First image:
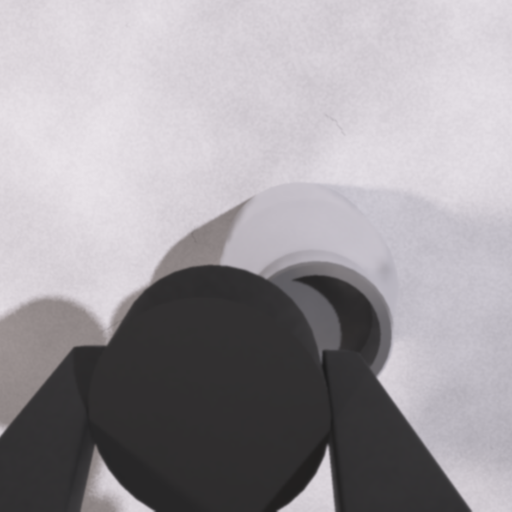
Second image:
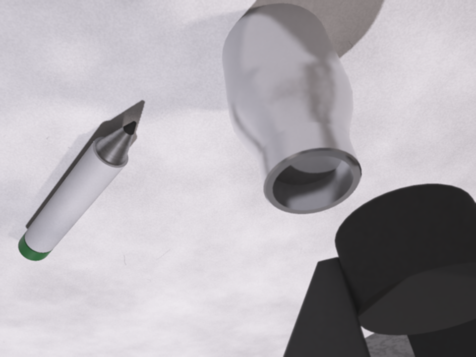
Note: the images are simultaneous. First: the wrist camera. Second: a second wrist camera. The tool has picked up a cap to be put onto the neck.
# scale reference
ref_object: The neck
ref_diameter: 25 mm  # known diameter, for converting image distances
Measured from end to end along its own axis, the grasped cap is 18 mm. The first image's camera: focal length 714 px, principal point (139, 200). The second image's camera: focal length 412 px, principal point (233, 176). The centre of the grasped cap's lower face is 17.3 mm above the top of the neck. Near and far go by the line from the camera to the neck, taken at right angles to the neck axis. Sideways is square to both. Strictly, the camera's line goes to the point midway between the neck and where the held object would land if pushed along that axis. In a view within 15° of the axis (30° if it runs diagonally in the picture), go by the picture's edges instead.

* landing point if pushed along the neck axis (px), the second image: (377, 170)
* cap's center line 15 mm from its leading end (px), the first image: (207, 405)
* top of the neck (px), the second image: (312, 185)
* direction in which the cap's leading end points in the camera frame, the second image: [-0.09, -0.73, 0.67]
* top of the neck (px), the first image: (317, 334)

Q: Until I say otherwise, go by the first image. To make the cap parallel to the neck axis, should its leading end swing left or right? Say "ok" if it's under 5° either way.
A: ok
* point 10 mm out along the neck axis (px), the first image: (322, 355)
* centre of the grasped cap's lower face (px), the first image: (215, 363)
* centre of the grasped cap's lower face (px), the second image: (402, 228)
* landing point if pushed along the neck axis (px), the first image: (221, 326)

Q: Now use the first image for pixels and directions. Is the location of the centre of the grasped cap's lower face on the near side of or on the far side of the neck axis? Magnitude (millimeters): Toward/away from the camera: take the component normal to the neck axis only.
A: near side, 1 mm
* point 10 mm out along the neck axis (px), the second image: (322, 216)
